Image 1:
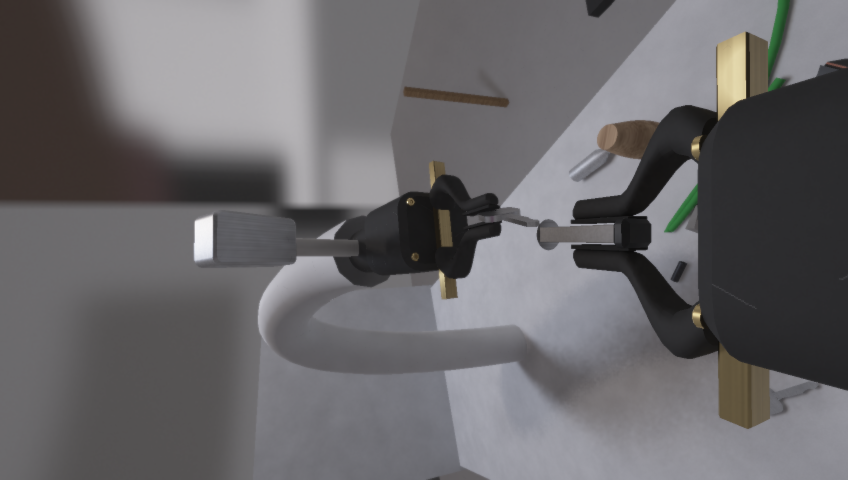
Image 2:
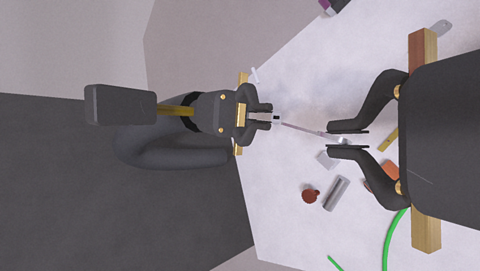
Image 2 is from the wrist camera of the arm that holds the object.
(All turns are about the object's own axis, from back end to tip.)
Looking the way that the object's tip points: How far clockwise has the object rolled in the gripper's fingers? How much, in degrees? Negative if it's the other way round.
9
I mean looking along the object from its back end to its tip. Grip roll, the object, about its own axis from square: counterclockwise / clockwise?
Clockwise
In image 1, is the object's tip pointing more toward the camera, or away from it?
Toward
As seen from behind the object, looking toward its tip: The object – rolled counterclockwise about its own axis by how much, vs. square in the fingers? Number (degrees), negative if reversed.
-9
